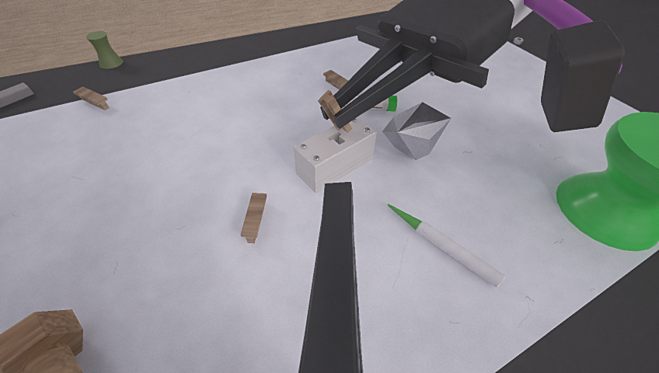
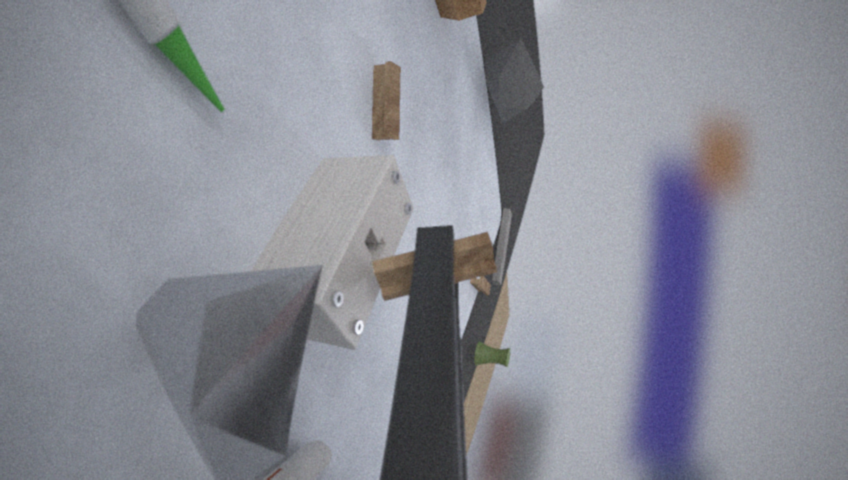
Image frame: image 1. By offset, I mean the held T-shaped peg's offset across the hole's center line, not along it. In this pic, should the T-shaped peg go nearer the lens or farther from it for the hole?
Nearer
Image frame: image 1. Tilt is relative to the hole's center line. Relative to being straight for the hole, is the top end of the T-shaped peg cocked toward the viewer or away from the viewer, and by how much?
Toward the viewer, 16°
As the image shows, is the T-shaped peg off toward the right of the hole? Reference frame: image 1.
Yes
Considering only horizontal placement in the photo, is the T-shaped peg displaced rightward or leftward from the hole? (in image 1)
It's displaced rightward.
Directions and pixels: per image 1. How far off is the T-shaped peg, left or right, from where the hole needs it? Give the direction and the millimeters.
6 mm right
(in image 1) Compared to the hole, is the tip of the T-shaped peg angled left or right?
Right.
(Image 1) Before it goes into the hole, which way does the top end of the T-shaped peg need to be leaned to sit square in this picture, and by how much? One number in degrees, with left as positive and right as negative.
-23°
